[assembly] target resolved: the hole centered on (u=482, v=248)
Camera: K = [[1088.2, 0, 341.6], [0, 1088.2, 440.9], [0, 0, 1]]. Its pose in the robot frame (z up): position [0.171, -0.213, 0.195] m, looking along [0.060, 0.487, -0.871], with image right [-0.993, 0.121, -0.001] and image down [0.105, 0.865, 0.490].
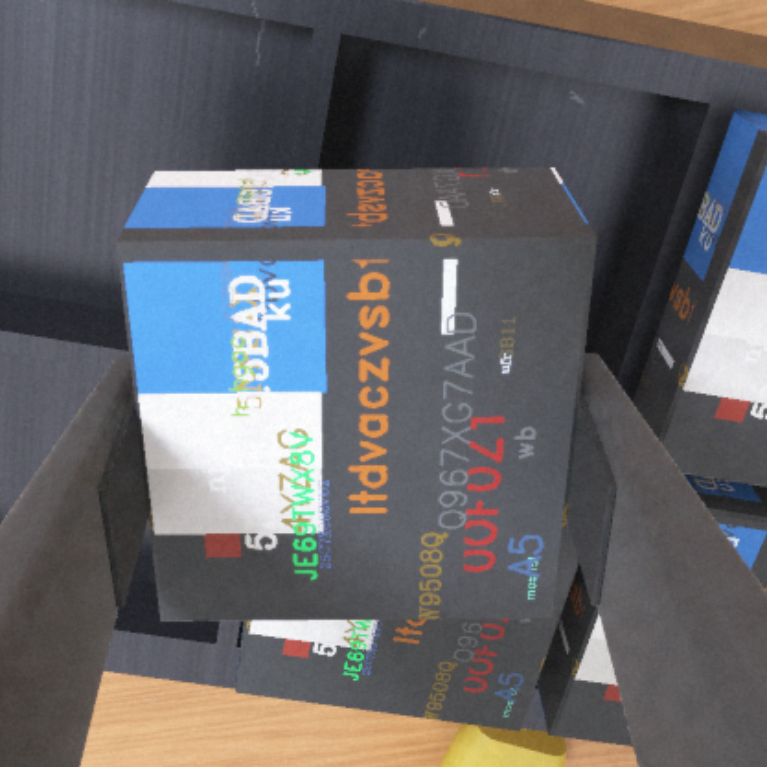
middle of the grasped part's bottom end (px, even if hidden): (354, 349)
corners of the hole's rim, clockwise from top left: (340, 33), (710, 103), (600, 427), (282, 376)
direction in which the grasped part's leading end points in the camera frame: [0.00, -0.49, 0.87]
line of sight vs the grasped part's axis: 25 degrees
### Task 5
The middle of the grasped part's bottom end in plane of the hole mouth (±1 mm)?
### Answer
no
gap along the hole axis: 16.7 mm
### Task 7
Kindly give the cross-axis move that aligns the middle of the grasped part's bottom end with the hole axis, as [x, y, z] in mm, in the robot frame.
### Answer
[-19.5, -6.1, 0.0]
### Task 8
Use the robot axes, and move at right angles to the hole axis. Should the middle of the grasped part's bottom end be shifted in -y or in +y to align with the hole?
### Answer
-y
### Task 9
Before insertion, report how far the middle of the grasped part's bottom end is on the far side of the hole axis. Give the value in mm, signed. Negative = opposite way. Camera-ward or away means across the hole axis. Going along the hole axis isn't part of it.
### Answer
4.7
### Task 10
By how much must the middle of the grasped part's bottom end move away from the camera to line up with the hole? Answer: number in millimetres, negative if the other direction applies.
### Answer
-4.7
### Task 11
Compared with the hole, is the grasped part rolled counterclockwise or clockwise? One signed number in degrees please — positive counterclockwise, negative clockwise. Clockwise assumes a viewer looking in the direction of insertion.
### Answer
11
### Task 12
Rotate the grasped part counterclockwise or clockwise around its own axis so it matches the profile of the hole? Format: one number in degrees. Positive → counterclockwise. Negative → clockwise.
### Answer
-11
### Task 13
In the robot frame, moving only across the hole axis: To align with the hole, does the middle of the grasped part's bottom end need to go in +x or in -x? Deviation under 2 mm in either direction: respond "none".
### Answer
-x
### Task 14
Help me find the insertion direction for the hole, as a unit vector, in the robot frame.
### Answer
[0.00, 0.00, -1.00]
